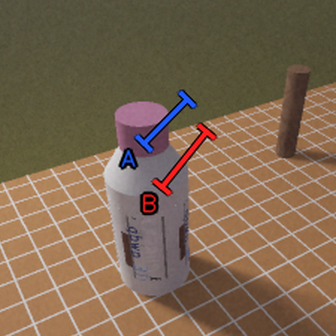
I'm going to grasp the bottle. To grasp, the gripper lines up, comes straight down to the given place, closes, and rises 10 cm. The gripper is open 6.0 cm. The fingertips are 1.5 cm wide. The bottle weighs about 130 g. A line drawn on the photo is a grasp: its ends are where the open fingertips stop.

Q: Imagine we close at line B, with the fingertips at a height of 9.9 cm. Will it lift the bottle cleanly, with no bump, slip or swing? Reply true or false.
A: false
